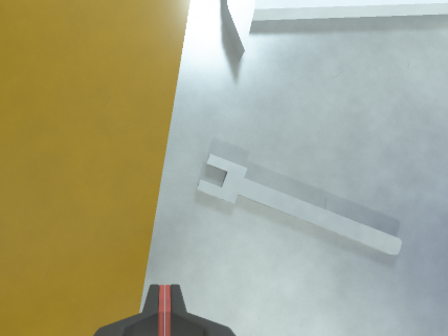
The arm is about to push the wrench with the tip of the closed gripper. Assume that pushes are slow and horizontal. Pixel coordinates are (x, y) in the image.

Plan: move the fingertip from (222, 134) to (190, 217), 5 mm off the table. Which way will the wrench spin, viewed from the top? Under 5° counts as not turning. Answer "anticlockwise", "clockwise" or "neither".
anticlockwise

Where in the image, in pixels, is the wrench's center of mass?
(290, 206)
